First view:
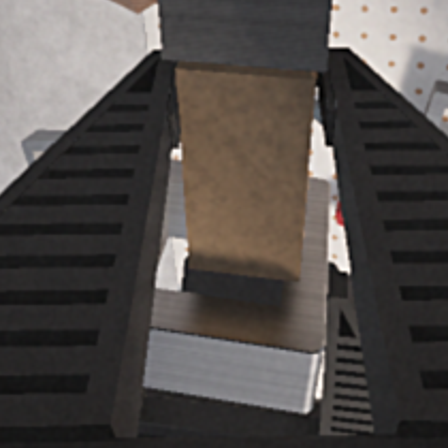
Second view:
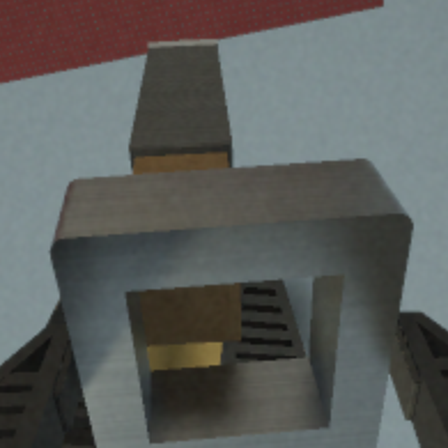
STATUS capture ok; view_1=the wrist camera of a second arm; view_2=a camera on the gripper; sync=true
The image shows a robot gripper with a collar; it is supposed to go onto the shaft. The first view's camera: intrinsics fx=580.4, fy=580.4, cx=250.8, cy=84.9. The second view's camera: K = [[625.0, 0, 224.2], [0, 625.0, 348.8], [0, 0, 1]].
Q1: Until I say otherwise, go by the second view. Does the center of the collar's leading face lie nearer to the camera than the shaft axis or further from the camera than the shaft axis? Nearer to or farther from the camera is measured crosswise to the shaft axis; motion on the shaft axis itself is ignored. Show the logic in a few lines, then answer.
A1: Leading end at (227, 298), shaft at (183, 305)
Gap along the axis ≈ 3.2 mm
Pushed straight on, it lands at (226, 288)
Its miss has a component of 15.4 px nearer to the camera
Scale that way ≈ 4.56 px/mm
Offset = 15.4 / 4.56 = 3.4 mm
Answer: nearer
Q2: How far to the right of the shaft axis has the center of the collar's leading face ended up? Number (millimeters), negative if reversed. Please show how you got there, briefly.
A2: Leading end at (227, 298), shaft at (183, 305)
Gap along the axis ≈ 3.2 mm
Pushed straight on, it lands at (226, 288)
Its miss has a component of 43.1 px to the right
Scale that way ≈ 5.46 px/mm
Offset = 43.1 / 5.46 = 7.9 mm
Answer: 7.9
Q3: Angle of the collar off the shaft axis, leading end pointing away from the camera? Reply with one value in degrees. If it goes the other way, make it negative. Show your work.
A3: Leading end at (227, 298)
10 mm back along its center line: (232, 331)
If it were straight, that would be at (230, 331)
The difference has a component of 0.2 px further from the camera
At about 4.84 px/mm, that's 0.2 / 4.84 = 0.0 mm
Its rear end leans asin(0.0 / 10) = 0° that way
Answer: 0
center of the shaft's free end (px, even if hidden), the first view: (251, 241)
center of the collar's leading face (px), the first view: (216, 236)
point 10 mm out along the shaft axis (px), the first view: (250, 273)
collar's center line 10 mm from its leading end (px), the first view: (216, 268)
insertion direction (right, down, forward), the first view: [0.01, -0.85, -0.52]
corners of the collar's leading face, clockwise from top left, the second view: (63, 178), (376, 156), (349, 387), (111, 407)
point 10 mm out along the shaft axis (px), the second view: (183, 338)
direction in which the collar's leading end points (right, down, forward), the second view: [-0.08, -0.62, 0.78]
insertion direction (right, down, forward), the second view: [-0.05, -0.62, 0.78]
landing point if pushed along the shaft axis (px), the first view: (216, 225)
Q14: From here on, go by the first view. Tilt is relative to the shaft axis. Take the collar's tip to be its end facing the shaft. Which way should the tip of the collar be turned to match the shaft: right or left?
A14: Left
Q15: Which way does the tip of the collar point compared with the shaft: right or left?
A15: Right
